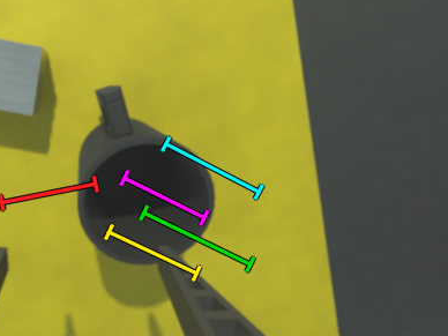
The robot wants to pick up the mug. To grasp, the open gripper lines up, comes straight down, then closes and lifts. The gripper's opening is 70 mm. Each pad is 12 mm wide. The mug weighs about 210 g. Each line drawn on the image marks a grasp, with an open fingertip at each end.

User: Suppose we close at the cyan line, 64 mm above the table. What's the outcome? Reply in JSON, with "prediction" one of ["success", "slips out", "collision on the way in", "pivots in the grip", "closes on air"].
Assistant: {"prediction": "collision on the way in"}
